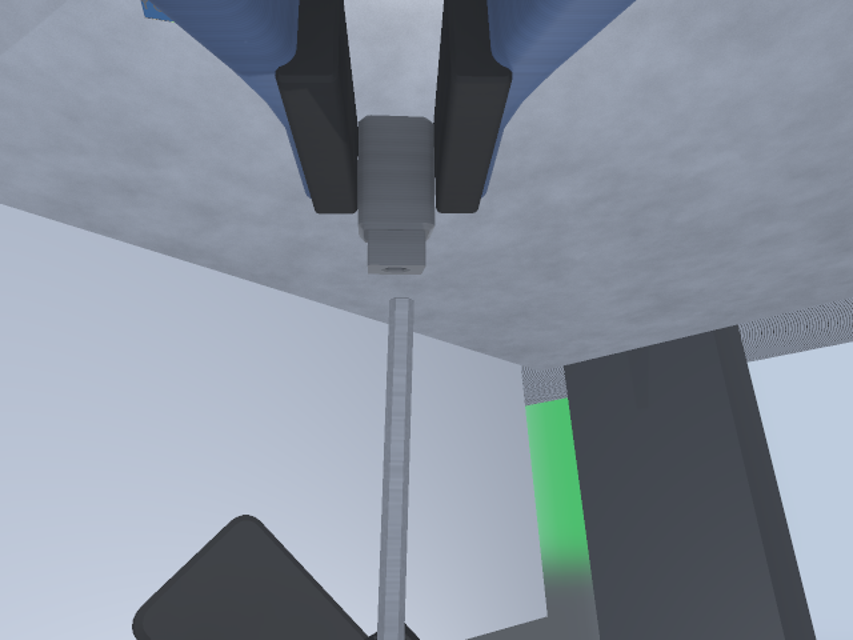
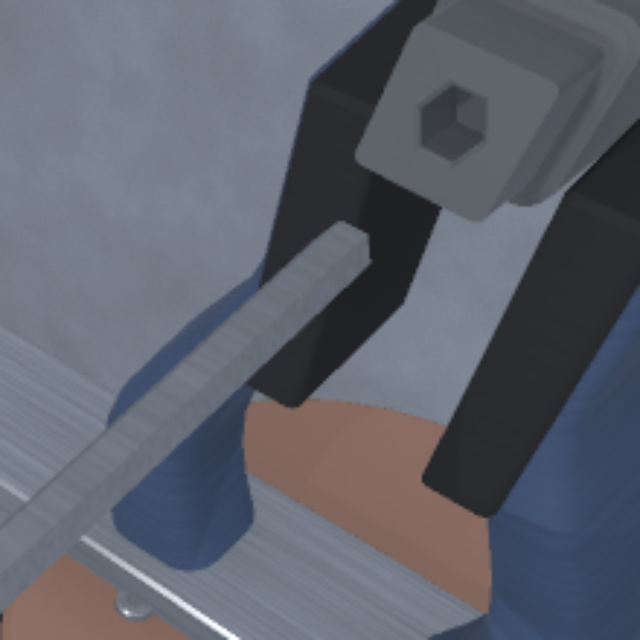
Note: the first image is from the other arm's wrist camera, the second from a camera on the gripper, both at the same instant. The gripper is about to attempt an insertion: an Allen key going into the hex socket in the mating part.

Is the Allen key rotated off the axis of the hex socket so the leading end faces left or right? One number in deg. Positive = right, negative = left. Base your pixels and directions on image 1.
2
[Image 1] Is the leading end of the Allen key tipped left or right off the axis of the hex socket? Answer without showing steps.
right
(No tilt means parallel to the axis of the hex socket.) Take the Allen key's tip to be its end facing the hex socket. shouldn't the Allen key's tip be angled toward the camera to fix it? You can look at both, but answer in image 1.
yes
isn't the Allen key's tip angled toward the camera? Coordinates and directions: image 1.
no
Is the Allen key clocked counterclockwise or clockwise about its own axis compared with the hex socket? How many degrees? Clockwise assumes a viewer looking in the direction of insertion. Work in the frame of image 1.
counterclockwise, 1 degree
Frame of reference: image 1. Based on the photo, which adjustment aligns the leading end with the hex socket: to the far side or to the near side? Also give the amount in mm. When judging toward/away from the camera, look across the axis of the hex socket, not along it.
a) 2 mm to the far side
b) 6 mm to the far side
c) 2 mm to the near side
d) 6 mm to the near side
b
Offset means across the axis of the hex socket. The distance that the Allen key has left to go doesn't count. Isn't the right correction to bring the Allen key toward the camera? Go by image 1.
No
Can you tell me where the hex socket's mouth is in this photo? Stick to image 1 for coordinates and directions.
[395, 270]
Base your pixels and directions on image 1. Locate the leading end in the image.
[401, 299]
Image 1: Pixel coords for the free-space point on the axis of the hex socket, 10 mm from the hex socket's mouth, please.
[395, 330]
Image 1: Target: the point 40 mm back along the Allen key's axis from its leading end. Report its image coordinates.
[392, 577]
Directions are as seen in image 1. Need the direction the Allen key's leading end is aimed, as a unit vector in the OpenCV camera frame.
[0.03, -0.98, 0.18]
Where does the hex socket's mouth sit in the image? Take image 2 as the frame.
[449, 126]
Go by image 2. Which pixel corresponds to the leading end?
[345, 248]
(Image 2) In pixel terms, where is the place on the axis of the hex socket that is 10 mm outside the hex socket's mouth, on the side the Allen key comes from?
[359, 192]
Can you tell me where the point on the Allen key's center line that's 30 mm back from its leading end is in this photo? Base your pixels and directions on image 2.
[46, 525]
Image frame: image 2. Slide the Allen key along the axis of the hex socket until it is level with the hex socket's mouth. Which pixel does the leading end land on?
[393, 212]
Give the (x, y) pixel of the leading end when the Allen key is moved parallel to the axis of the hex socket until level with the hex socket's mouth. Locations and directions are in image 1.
[401, 263]
